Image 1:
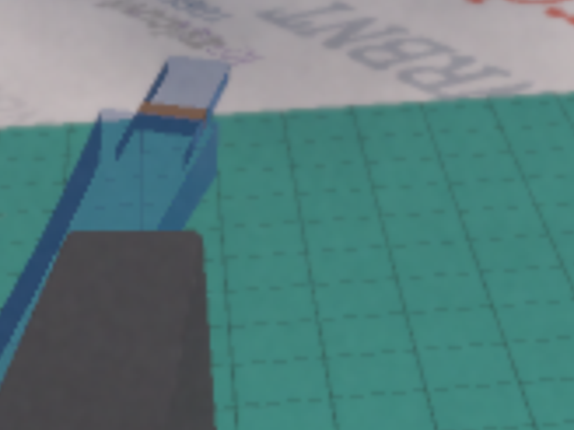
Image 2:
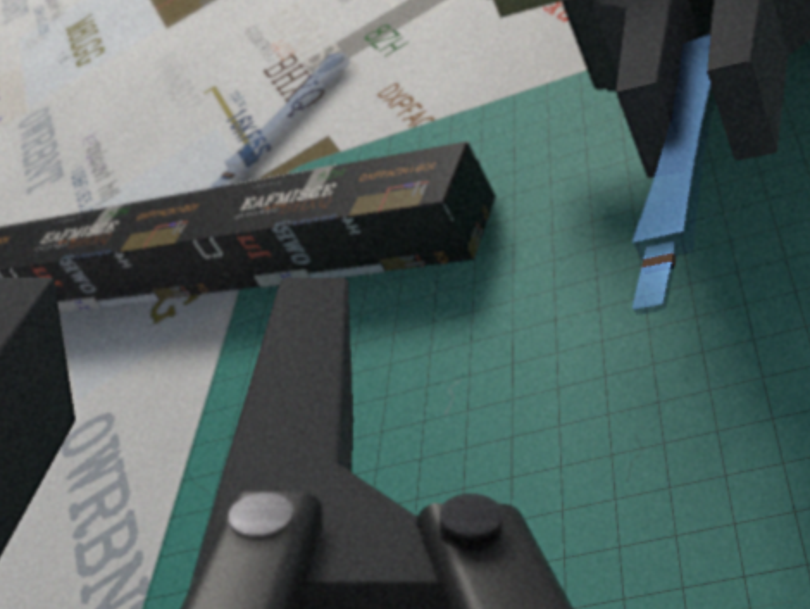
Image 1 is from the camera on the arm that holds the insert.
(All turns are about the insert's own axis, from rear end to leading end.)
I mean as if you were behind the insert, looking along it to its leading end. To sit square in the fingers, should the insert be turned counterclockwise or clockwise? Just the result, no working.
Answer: Counterclockwise
